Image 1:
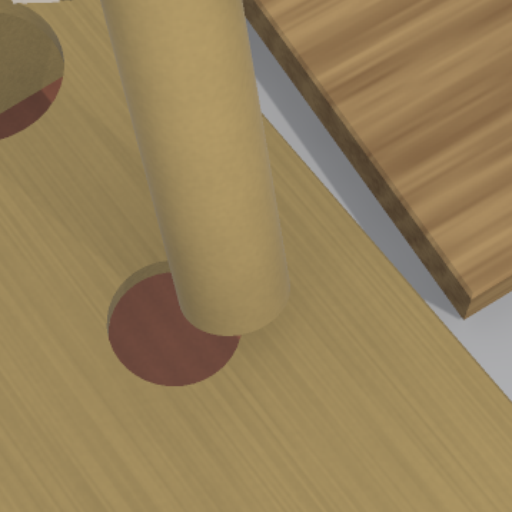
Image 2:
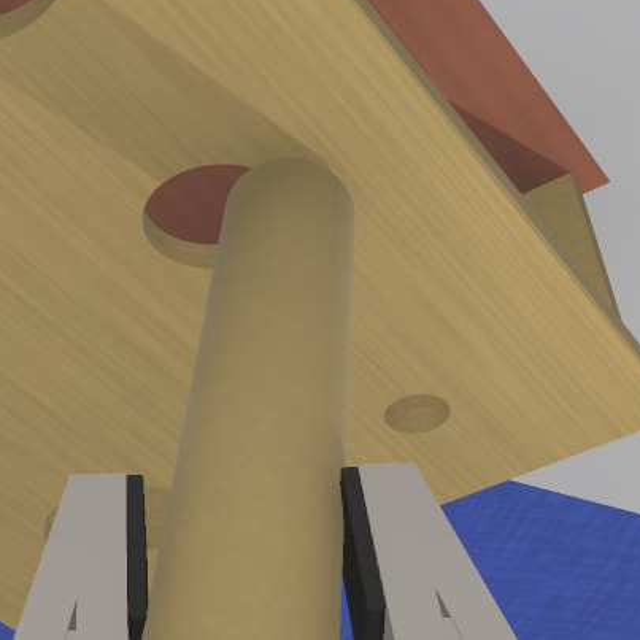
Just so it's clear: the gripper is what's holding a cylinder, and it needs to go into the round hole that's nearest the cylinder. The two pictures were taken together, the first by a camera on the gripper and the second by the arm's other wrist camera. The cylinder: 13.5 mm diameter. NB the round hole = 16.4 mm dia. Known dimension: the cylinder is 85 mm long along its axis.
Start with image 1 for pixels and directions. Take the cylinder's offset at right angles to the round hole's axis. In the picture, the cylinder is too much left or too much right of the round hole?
Too much right
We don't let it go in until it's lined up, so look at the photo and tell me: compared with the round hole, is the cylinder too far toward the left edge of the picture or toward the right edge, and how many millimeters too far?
Toward the right edge, 7 mm
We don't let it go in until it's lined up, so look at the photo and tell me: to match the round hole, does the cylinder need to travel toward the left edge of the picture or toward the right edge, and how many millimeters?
Toward the left edge, 7 mm
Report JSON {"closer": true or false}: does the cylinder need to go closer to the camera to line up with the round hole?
{"closer": true}
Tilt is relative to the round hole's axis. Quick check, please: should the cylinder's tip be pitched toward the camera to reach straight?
No
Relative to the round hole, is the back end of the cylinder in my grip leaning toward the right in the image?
No
